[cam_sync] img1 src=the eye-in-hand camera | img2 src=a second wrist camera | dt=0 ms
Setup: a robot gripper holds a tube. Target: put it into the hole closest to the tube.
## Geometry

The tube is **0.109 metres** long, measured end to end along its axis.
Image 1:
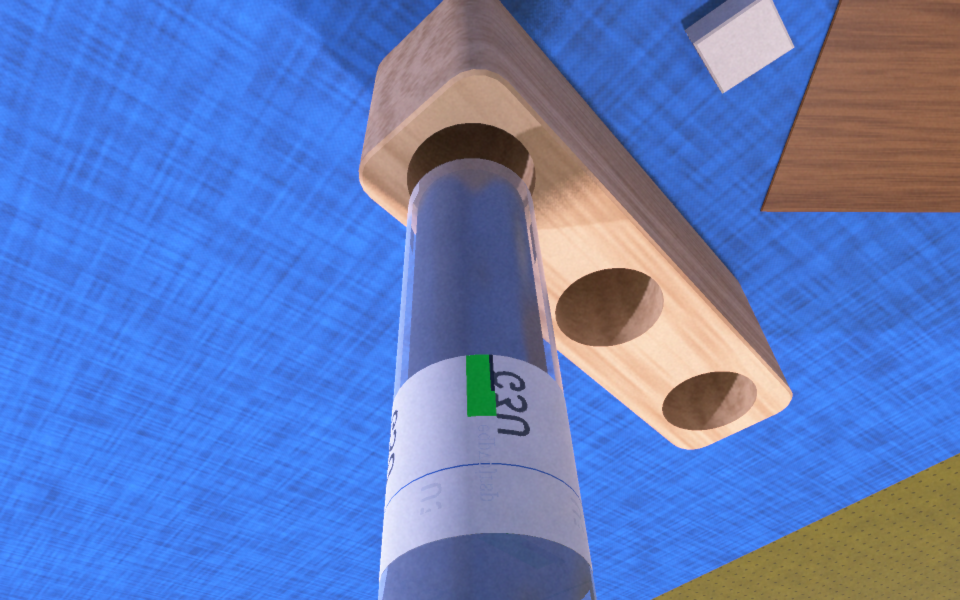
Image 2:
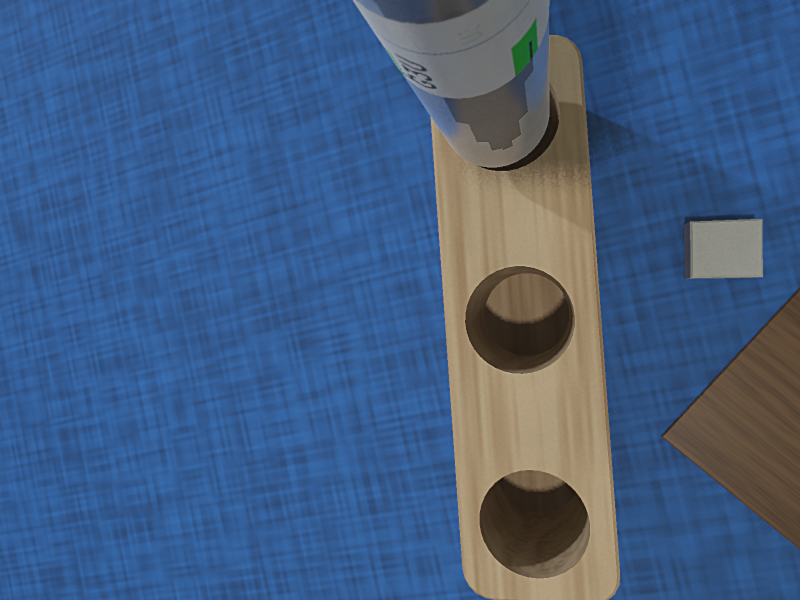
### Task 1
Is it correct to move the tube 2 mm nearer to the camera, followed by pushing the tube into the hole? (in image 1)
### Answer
Yes. It's already straight, so go ahead.
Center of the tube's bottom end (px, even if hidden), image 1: x=470, y=210
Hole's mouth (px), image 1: x=471, y=181
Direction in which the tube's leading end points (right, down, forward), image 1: [-0.03, -0.68, 0.73]
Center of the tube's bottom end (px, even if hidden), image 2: x=495, y=115
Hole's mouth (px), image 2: x=504, y=117
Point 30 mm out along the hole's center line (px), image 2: x=493, y=75
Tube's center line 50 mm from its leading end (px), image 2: x=467, y=26
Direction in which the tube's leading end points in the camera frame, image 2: [0.25, -0.01, 0.97]
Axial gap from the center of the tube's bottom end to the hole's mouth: 8 mm
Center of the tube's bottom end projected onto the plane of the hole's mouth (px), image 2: x=497, y=124
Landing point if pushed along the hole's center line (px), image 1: x=470, y=190
